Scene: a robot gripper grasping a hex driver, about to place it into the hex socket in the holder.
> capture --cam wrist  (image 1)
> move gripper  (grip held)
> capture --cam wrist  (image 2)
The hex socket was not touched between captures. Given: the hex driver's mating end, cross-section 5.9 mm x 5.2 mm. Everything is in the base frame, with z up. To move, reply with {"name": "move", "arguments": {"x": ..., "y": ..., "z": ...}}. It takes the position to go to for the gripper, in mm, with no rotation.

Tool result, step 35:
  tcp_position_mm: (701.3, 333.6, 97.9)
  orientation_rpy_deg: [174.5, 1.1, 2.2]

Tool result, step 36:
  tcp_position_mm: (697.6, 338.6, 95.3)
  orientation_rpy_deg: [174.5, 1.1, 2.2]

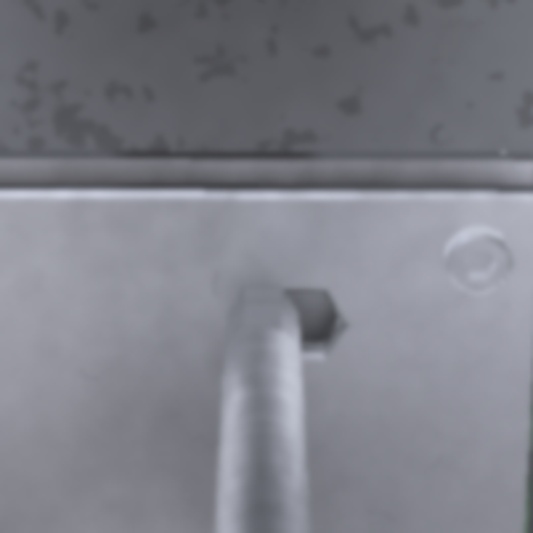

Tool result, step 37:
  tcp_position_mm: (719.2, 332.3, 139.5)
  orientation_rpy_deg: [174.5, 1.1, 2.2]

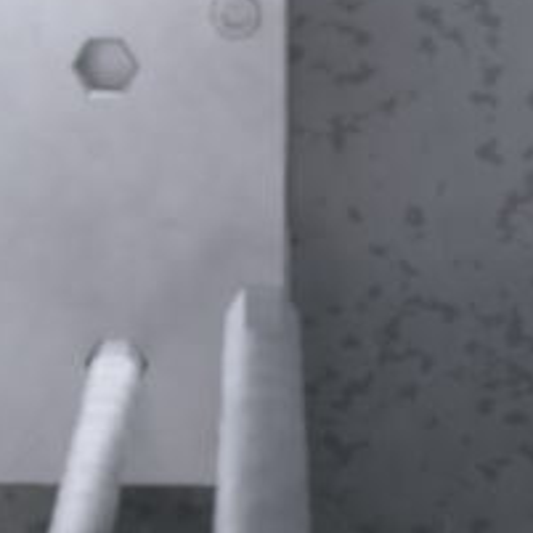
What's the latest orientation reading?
[174.5, 1.1, 2.2]
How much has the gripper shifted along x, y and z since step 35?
(17.9, -1.3, 41.6)
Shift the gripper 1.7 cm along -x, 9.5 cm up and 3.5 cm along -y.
{"name": "move", "arguments": {"x": 702.2, "y": 297.3, "z": 234.5}}
